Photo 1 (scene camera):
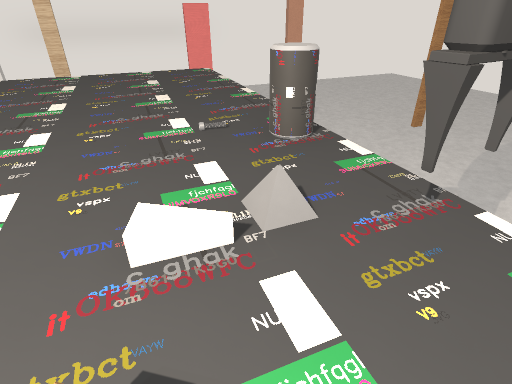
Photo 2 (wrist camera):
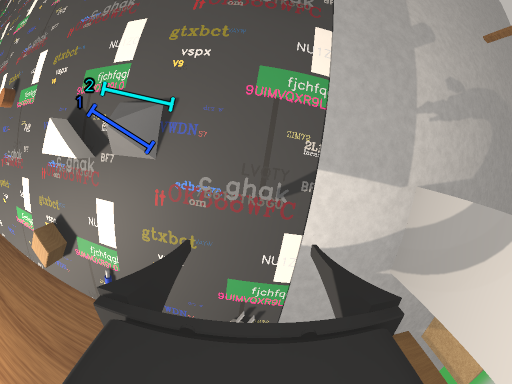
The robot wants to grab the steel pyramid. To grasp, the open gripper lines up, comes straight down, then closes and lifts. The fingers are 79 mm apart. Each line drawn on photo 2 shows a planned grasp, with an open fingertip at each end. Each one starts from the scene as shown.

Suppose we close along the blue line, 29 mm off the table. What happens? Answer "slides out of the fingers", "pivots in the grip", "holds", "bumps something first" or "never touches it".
slides out of the fingers

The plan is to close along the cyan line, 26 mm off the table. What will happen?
The fingers miss it, and close on air.

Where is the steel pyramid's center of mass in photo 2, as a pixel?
(129, 128)
